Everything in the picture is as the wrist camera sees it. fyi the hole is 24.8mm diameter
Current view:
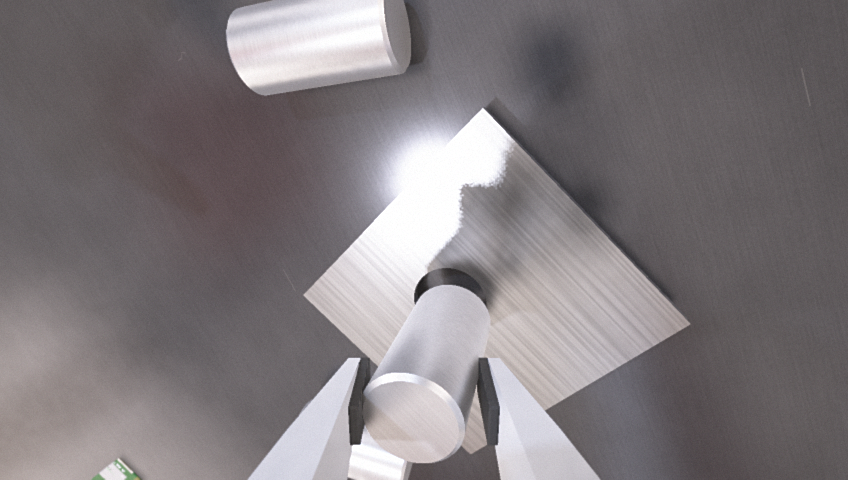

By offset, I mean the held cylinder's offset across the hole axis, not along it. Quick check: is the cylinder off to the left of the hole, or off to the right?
It's off to the right.
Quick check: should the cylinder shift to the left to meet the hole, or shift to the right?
It should shift to the left.
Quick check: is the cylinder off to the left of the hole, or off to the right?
It's off to the right.
